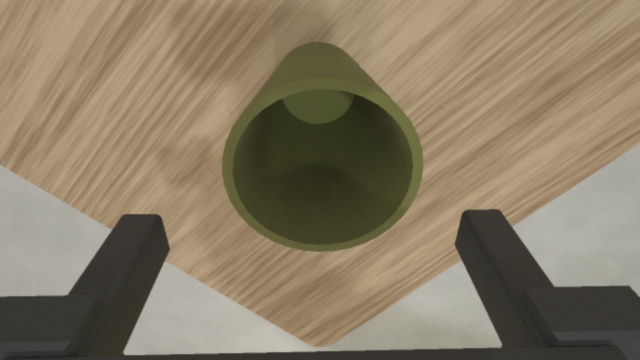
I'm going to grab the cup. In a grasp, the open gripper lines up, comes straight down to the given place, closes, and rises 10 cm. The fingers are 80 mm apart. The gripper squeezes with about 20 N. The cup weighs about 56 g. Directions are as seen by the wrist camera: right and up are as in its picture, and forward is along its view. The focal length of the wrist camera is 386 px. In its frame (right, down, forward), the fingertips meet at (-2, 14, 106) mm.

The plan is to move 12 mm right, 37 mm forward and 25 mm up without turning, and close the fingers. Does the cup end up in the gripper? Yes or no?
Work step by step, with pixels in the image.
Open fingertips: (239, 151) and (454, 148)
Their height above the table: 77 mm
Way in: a finger hits the cup at (231, 189).
Answer: No

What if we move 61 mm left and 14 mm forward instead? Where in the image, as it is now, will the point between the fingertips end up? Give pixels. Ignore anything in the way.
(118, 224)

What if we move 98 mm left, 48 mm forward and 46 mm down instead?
(71, 330)

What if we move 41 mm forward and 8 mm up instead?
(315, 196)

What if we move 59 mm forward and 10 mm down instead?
(315, 236)
